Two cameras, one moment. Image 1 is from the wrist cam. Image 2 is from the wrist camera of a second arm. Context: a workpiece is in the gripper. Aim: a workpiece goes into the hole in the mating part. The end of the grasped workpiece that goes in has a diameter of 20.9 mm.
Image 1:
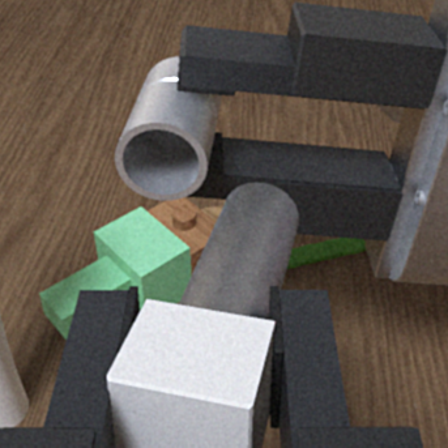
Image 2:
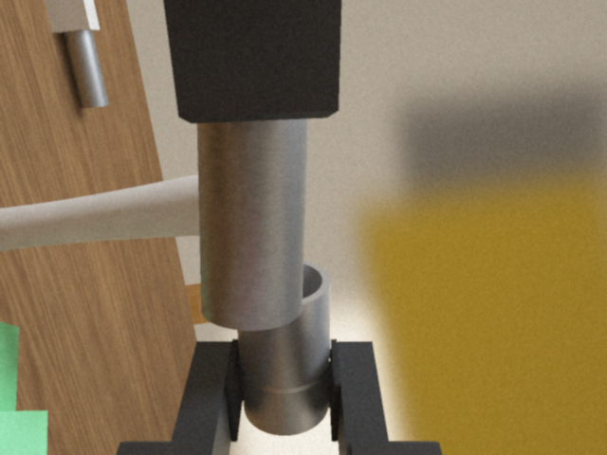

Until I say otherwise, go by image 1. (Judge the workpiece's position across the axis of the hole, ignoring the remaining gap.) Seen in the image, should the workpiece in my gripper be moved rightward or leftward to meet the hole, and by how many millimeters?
Leftward, 30.1 mm
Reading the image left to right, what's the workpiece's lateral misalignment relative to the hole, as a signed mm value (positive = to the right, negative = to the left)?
+30.1 mm
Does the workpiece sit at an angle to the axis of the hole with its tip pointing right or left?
right
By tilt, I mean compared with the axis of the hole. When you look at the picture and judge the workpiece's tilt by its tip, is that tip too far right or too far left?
The tip is too far right.
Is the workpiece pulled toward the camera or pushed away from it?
pushed
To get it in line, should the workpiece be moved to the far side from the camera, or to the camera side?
To the camera side, 3.3 mm.
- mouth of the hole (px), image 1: [160, 162]
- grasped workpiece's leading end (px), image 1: [261, 215]
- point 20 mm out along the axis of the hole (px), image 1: [147, 205]
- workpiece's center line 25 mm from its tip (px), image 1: [240, 271]
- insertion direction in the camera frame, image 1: [0.07, -0.51, 0.86]
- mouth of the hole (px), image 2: [282, 280]
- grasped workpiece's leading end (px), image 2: [251, 307]
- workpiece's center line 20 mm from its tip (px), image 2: [252, 214]
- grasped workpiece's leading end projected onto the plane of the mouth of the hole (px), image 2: [254, 350]
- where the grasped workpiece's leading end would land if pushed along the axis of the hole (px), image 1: [262, 192]
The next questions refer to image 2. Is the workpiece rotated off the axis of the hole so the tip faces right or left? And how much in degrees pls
3° left
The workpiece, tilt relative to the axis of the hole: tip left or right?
left
